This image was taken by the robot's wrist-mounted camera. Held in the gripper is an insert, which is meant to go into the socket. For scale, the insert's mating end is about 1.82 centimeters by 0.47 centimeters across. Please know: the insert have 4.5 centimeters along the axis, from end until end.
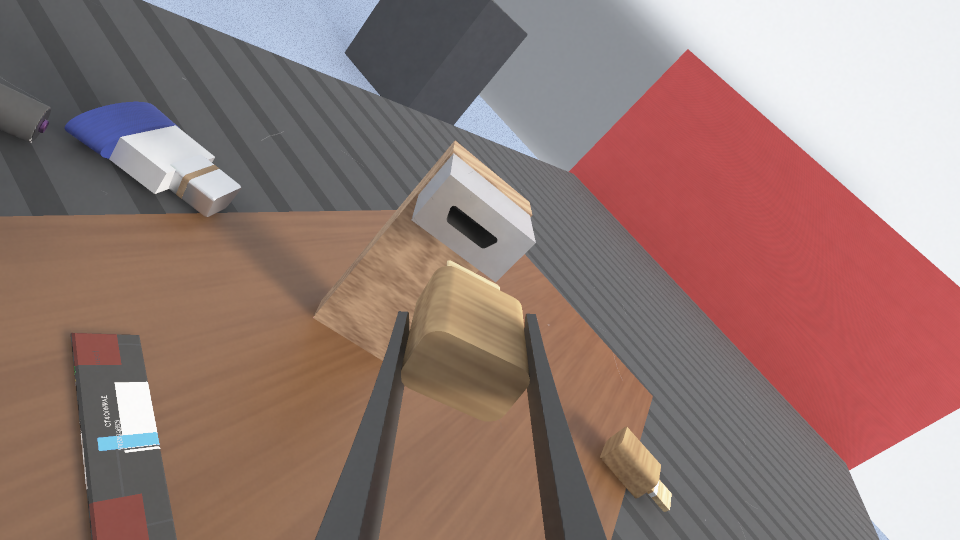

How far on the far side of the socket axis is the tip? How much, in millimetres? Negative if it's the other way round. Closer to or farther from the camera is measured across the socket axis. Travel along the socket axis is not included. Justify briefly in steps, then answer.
Tip at x=470, y=278, socket at x=470, y=228
Gap along the axis ≈ 23.2 mm
Pushed straight in, it lands at x=471, y=243
Its miss has a component of 14.9 px farther from the camera
Scale that way ≈ 2.67 px/mm
Offset = 14.9 / 2.67 = 5.6 mm
Final answer: 5.6
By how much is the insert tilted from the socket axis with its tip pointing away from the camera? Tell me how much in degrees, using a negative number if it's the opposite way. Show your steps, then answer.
If it were straight, the insert would be seen about 30° from end-on
It's seen about 30° from end-on
Its back end leans 30 - 30 = 0°
Final answer: 0
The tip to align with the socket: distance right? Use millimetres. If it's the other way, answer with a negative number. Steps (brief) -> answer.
Tip at x=470, y=278, socket at x=470, y=228
Gap along the axis ≈ 23.2 mm
Pushed straight in, it lands at x=471, y=243
Its miss has a component of 1.6 px right
Scale that way ≈ 2.96 px/mm
Offset = 1.6 / 2.96 = 0.5 mm
Final answer: -0.5
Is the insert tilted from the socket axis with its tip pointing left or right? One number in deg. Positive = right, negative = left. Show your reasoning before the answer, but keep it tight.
Tip at x=470, y=278
30 mm back along its center line: x=467, y=337
If it were straight, that would be at x=468, y=339
The difference has a component of 1.6 px left
At about 4.0 px/mm, that's 1.6 / 4.0 = 0.4 mm
Its back end leans asin(0.4 / 30) = 1° that way, so its tip points right
Final answer: 1
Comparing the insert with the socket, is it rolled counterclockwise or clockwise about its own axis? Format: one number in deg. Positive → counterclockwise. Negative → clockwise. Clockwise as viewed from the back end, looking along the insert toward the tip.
10
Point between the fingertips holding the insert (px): x=466, y=330
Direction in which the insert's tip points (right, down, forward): [0.01, -0.48, 0.88]
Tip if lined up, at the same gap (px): x=469, y=262
